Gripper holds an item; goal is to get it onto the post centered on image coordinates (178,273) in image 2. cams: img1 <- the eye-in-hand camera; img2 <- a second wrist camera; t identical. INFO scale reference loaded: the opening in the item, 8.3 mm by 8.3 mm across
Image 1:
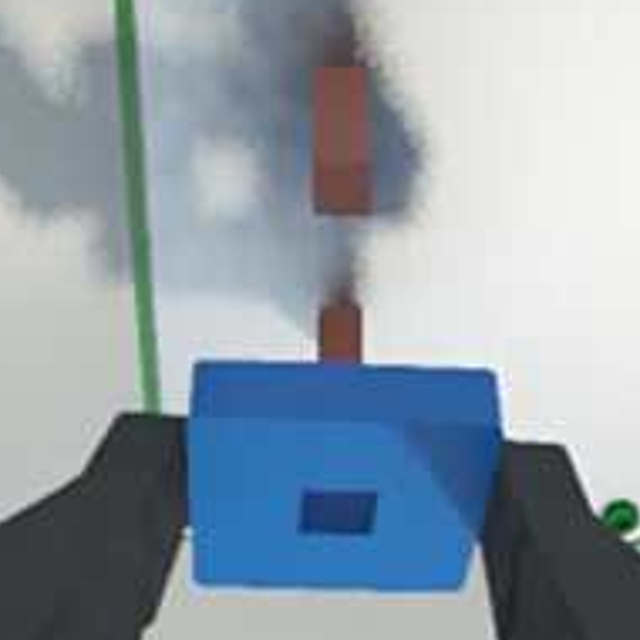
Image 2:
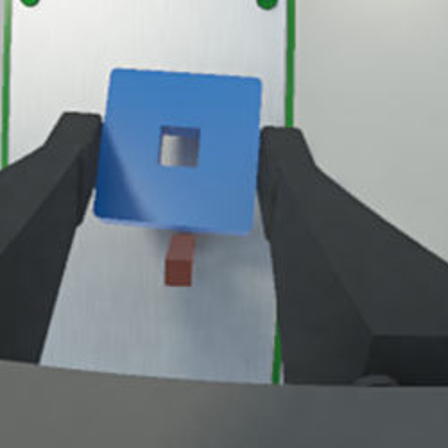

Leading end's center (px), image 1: (336, 454)
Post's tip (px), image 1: (341, 189)
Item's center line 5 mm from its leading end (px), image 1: (337, 490)
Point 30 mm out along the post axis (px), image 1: (341, 328)
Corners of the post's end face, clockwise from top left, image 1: (312, 162), (371, 163), (371, 216), (312, 216)
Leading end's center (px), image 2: (181, 155)
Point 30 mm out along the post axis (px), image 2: (171, 309)
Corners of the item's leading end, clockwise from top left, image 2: (115, 79), (261, 89), (250, 236), (98, 223)
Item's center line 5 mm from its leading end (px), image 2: (179, 150)
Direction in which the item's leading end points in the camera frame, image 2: [0.10, 0.27, 0.96]
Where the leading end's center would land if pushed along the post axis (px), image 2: (182, 152)
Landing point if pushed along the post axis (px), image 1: (337, 407)

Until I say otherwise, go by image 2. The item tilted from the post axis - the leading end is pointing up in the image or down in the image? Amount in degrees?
Down, 17.4°

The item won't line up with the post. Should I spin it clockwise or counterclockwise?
Spin it 3.1° counterclockwise.

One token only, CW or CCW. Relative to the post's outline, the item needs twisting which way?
CCW

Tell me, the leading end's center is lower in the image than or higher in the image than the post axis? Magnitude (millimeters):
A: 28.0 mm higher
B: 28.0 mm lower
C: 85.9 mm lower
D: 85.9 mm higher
A

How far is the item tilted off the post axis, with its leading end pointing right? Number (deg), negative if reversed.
0.9

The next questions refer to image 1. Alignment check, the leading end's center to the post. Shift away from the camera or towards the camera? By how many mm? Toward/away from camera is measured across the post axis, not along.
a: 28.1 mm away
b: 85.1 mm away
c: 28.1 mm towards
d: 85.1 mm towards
c

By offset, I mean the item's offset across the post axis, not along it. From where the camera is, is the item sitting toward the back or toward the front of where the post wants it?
back

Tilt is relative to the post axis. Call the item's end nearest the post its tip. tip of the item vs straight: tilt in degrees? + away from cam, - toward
-17.4°

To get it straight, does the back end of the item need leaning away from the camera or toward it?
Toward the camera
